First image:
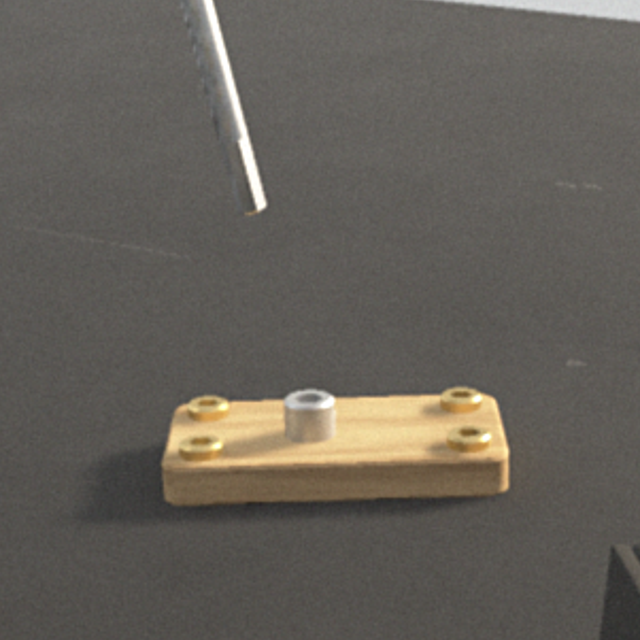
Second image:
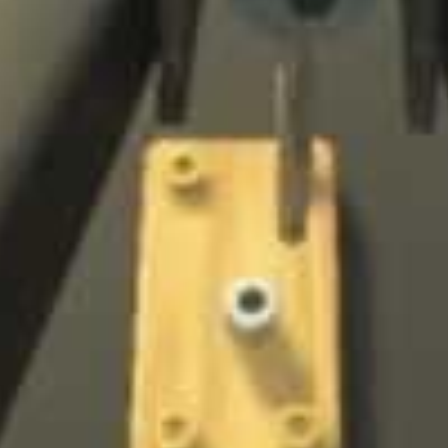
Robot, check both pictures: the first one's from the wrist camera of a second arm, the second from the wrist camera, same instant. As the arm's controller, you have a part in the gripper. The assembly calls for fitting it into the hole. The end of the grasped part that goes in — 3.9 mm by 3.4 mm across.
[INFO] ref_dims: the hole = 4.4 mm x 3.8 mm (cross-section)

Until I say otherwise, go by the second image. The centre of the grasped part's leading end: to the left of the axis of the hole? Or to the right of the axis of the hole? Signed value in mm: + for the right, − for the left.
5

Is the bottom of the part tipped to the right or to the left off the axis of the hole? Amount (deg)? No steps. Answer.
0°

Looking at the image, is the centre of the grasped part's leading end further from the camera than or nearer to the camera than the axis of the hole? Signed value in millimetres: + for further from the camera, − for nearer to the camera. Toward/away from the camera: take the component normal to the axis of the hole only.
-6

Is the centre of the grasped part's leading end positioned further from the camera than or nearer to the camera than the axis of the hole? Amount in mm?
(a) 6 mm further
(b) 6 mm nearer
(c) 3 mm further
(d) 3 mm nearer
b

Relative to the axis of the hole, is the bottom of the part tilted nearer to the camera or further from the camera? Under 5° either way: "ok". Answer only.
Further

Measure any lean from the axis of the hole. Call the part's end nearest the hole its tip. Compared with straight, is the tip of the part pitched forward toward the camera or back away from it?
The tip is pitched back away from the camera.

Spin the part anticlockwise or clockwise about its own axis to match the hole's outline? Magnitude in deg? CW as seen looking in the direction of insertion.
Unclear from this view: somewhere between 14° clockwise and 22° anticlockwise. I'd look again from closer, or from another side.

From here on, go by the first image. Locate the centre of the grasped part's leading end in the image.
(252, 211)

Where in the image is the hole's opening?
(308, 398)

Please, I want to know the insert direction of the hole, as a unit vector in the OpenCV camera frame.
[0.04, 0.91, 0.41]

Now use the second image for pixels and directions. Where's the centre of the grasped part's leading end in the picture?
(292, 231)

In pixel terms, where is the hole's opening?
(251, 300)

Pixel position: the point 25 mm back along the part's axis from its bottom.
(295, 160)

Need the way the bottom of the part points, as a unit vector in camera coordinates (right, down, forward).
[-0.08, 0.50, 0.86]

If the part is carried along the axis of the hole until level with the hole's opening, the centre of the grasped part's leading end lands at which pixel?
(287, 345)

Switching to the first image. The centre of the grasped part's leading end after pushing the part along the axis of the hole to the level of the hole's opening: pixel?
(263, 410)

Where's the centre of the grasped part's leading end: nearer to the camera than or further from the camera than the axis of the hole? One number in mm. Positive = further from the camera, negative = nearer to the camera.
-4

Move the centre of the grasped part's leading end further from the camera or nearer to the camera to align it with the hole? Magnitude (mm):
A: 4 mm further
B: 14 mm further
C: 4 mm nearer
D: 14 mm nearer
A

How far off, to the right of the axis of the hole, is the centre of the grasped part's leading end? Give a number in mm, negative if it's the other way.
-7

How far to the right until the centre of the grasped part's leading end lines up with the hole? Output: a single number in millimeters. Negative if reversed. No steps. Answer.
7
